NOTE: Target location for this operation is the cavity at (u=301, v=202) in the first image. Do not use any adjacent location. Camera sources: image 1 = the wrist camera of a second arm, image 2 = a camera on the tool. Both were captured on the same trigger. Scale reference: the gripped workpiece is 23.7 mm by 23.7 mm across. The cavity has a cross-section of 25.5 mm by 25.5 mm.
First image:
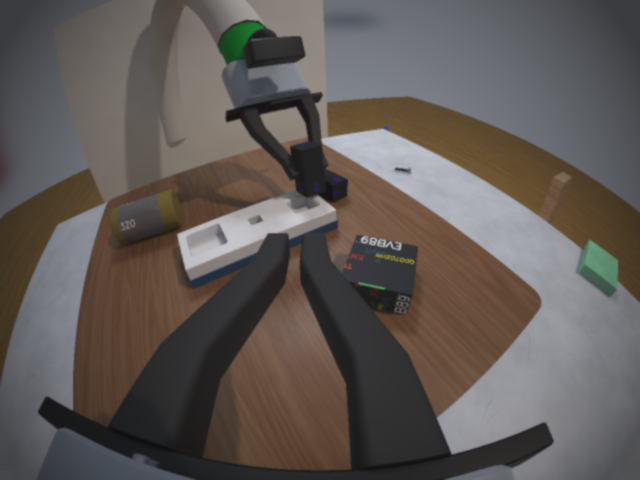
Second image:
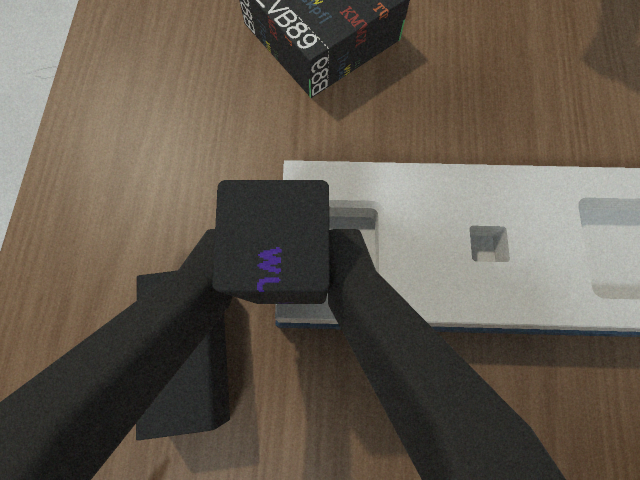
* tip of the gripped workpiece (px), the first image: [310, 191]
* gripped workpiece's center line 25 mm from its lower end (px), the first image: [308, 168]
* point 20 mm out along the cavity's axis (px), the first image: [299, 185]
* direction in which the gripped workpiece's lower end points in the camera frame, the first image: [0.09, 0.81, 0.58]
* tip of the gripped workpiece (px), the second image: [289, 267]
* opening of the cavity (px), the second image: [342, 240]
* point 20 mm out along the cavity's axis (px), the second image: [345, 220]
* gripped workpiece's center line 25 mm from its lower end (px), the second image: [282, 254]
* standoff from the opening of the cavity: 3.1 mm
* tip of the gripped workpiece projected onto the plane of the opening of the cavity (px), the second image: [290, 269]
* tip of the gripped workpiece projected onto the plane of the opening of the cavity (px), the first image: [311, 193]

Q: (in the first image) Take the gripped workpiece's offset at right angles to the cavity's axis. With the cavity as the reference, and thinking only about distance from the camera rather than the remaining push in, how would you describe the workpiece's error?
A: Further from the camera than the target

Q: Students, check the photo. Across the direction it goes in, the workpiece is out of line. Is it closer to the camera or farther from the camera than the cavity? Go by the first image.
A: Farther

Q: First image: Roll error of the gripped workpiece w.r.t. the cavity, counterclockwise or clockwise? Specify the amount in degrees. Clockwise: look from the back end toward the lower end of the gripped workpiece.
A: counterclockwise, 1°

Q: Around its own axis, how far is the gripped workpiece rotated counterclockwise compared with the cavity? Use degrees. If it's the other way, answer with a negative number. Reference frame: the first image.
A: 1

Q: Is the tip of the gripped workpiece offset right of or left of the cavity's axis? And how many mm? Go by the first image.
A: right, 10.5 mm

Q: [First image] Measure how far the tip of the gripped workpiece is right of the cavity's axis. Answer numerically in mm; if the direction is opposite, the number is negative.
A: 10.5

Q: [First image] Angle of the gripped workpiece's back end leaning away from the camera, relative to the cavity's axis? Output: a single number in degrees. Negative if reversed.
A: 4

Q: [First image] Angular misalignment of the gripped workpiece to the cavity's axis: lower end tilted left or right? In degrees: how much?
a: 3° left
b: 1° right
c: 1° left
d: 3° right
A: d

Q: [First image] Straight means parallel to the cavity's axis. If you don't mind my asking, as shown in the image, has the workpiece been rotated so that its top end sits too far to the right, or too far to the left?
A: Its top end sits 3° too far to the left.

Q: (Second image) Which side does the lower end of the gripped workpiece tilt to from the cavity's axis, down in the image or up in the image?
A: up

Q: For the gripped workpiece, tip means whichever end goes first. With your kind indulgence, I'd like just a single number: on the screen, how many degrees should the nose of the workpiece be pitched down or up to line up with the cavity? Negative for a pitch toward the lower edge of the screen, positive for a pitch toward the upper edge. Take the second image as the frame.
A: -5°

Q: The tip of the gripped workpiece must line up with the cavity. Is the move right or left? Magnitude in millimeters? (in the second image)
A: right, 17.5 mm

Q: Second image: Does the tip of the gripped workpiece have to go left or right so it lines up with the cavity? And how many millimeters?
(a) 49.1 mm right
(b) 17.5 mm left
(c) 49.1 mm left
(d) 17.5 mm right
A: d

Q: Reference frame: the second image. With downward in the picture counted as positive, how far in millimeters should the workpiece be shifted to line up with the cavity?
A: -10.2 mm

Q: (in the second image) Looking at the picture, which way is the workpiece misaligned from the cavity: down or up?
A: Down
